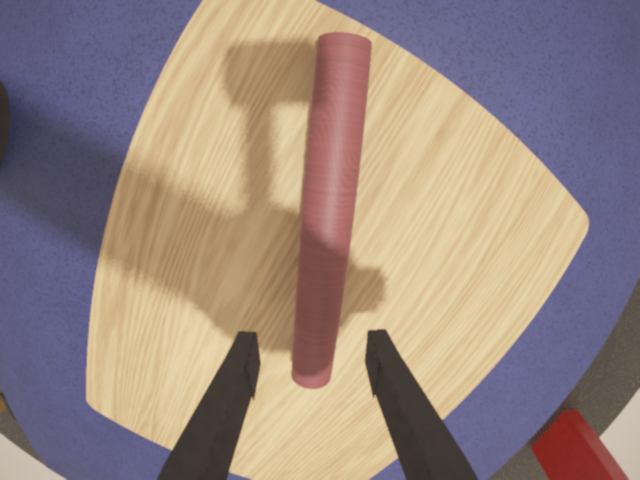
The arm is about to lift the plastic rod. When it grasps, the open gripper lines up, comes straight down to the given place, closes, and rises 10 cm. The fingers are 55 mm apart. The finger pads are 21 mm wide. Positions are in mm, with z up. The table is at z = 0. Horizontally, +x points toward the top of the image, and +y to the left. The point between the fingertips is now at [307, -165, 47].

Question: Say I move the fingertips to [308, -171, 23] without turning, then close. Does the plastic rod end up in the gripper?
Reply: No
